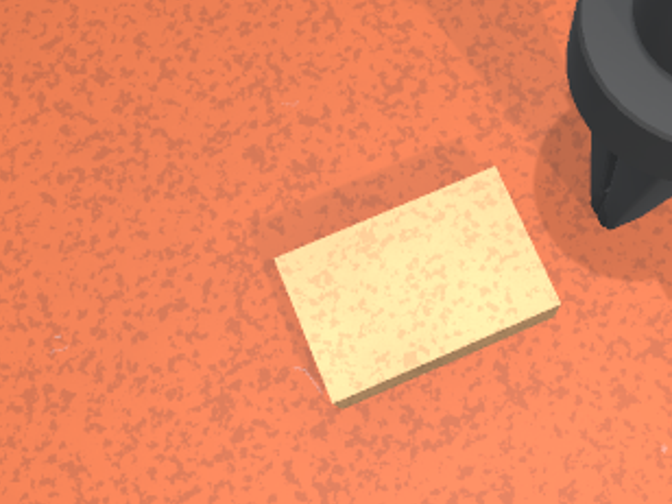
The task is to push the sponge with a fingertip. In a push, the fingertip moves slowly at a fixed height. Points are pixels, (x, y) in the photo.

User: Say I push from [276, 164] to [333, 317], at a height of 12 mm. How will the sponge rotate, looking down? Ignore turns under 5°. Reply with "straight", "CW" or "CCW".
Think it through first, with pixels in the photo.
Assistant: In the photo, it goes mostly down.
The center of mass is at [418, 288].
The push's line passes left of the center of mass.
Pushing down, left of the center of mass, turns it counterclockwise.
Answer: CCW
